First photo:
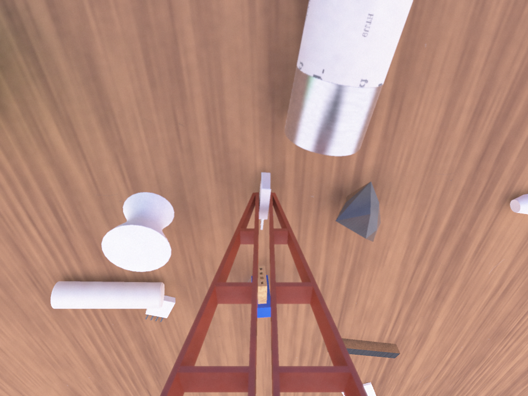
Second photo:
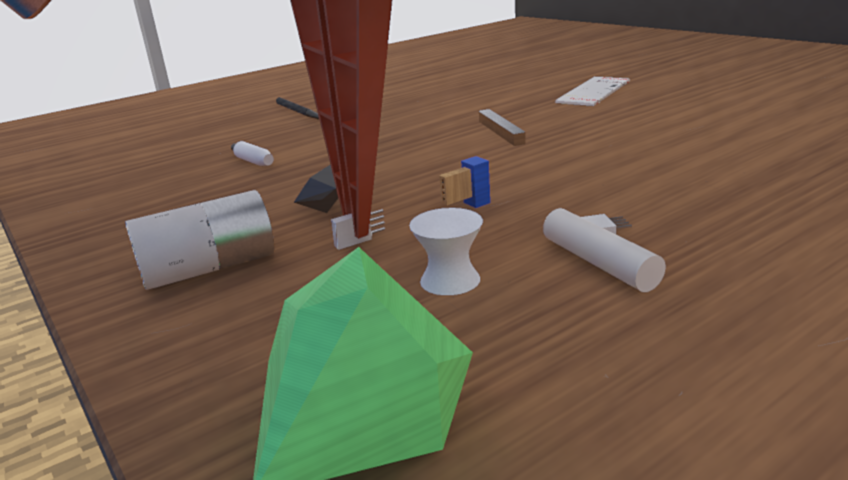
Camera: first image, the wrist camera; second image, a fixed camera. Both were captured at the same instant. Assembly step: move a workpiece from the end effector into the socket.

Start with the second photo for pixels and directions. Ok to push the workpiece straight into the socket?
Not yet. Swing the workpiece's rear end 3 deg closer to the camera, pivoting on its tip. Twist it 5 deg counterclockwise, as seen from its rear end. Move the workpiece 5 mm up in the image and 2 mm closer to the camera. Then guide it straight in.
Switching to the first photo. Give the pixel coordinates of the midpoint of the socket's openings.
[261, 275]
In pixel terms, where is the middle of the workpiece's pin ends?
[261, 222]
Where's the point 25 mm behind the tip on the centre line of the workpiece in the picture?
[265, 184]
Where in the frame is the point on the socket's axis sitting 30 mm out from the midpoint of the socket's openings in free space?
[262, 239]
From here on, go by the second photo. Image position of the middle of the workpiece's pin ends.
[383, 219]
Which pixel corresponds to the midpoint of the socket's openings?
[443, 190]
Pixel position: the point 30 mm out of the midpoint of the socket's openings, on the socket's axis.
[395, 206]
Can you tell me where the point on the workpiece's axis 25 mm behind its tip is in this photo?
[339, 233]
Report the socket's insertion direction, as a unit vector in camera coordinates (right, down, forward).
[0.82, -0.30, 0.48]
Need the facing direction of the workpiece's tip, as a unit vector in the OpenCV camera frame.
[0.86, -0.28, 0.43]
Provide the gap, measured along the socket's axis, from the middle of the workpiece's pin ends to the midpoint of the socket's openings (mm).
38 mm
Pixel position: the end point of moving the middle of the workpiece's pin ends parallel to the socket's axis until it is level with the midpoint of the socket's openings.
[443, 199]
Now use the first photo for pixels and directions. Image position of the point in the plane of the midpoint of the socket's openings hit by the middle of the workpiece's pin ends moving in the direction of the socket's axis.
[260, 268]
